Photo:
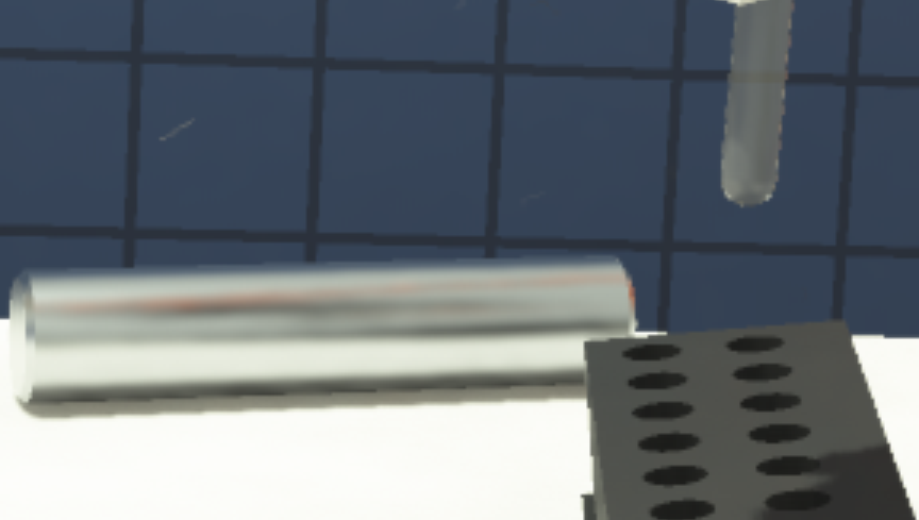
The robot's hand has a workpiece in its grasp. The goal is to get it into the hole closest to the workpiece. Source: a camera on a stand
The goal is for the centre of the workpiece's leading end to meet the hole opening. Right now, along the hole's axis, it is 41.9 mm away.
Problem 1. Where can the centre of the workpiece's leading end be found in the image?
x=745, y=205

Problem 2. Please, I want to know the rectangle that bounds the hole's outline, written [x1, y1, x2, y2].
[756, 456, 820, 476]

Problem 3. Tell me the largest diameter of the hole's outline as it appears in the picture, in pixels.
65 px

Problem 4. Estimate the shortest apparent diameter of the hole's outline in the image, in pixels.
19 px

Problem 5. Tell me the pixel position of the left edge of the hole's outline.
x=756, y=468

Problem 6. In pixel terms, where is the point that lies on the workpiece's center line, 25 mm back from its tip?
x=761, y=42

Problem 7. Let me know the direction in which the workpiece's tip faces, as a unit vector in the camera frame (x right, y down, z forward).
[-0.09, 1.00, -0.03]

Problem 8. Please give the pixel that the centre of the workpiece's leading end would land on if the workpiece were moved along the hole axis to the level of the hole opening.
x=761, y=468

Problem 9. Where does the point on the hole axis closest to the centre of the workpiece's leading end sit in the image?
x=773, y=203

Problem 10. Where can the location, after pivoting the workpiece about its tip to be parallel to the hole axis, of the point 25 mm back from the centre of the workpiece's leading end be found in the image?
x=736, y=45

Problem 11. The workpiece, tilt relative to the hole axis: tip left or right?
Left

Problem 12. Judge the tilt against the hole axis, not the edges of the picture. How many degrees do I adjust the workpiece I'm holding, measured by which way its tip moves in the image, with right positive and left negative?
8.6°

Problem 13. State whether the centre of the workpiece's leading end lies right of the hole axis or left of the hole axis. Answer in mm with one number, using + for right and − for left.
-4.2

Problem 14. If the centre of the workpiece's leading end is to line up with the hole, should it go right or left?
Right

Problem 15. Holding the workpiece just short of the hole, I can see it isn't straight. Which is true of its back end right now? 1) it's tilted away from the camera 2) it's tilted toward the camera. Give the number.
1

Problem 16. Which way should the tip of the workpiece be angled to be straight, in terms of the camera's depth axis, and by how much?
Away from the camera, 11.4°
